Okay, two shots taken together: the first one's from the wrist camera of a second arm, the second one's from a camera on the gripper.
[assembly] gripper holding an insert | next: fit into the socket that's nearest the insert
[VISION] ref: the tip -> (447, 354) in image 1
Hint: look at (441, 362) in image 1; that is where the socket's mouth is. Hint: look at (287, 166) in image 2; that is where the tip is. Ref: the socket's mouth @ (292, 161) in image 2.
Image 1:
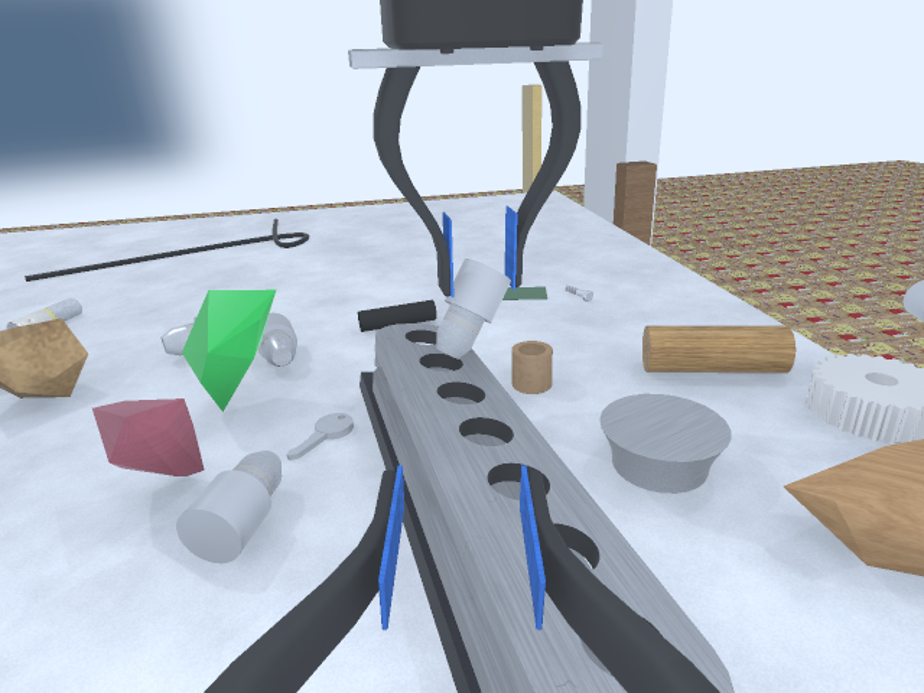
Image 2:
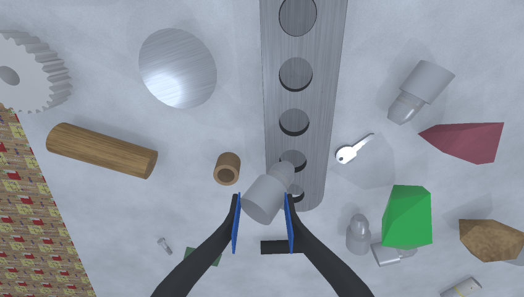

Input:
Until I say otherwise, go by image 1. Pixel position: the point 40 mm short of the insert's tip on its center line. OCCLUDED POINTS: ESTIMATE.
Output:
(484, 277)
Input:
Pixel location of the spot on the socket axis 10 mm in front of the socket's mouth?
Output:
(443, 342)
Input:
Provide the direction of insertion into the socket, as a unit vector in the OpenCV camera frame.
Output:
[-0.11, 0.92, 0.37]
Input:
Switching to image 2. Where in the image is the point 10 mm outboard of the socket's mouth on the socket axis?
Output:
(292, 169)
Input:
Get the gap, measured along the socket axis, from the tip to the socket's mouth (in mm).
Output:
2.9 mm
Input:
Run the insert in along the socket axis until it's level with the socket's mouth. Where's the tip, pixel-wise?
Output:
(288, 164)
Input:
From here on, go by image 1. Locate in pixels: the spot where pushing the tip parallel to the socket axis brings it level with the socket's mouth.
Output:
(446, 359)
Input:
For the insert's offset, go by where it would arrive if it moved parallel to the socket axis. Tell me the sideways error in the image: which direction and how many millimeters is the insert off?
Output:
Right, 2.5 mm
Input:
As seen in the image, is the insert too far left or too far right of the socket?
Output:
Too far right
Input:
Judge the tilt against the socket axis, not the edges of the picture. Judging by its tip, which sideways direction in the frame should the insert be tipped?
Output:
Right
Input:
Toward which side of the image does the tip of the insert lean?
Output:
Left
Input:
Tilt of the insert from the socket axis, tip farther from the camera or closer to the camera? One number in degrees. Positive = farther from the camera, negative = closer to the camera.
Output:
-22
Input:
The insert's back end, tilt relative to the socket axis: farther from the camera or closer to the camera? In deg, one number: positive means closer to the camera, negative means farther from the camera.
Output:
-22
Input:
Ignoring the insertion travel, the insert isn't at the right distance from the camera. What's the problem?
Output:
It's too far from the camera.
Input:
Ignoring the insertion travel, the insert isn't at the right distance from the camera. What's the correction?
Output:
Bring it closer to the camera.
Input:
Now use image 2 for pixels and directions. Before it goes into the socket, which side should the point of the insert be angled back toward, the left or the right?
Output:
It should be angled back toward the left.
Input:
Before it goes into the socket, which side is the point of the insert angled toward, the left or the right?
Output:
It's angled toward the right.
